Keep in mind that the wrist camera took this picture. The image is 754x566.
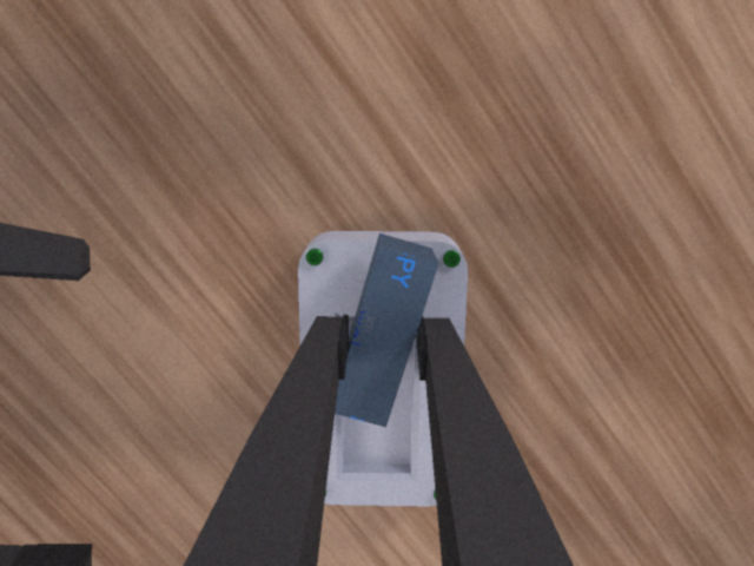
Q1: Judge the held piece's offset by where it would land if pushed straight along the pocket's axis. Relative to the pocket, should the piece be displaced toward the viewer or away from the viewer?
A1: Away from the viewer

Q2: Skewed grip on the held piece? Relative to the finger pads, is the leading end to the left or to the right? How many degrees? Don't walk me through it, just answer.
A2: 0.7° left

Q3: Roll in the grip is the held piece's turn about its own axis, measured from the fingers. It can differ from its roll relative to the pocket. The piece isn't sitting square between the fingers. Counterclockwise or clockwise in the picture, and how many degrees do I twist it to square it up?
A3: Counterclockwise, 15.6°

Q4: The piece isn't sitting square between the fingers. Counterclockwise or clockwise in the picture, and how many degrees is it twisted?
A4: Clockwise, 15.6°

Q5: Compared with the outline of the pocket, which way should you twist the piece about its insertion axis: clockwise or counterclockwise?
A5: Twist it counterclockwise.

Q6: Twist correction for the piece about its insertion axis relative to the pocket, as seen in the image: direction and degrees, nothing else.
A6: counterclockwise 15.6°

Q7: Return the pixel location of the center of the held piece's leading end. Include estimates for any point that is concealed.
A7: [382, 316]

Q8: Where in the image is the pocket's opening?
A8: [377, 400]

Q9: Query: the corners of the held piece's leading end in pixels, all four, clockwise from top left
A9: [379, 232], [431, 247], [385, 394], [335, 381]

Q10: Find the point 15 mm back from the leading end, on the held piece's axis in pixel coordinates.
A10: [382, 331]

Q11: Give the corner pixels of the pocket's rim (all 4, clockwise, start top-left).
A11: [341, 318], [416, 319], [411, 476], [342, 475]

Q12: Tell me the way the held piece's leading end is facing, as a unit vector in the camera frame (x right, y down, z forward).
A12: [0.00, -0.24, 0.97]

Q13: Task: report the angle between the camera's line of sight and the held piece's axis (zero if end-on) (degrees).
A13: 17.3

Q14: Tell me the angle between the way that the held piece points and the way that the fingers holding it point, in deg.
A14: 9.9

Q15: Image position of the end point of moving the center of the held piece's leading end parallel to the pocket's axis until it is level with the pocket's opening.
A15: [382, 309]
